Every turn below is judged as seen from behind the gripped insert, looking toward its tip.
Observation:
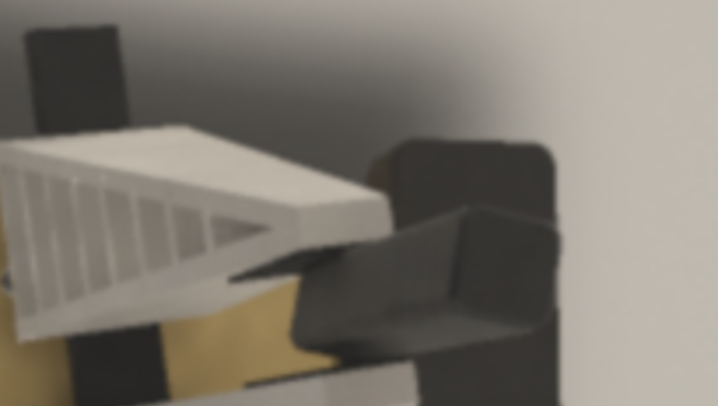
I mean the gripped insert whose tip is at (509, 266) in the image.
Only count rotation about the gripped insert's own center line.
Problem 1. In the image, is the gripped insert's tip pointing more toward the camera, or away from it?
Toward

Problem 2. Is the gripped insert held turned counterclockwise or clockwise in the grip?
Counterclockwise

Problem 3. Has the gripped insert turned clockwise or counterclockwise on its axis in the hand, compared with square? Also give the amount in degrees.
Counterclockwise, 19°
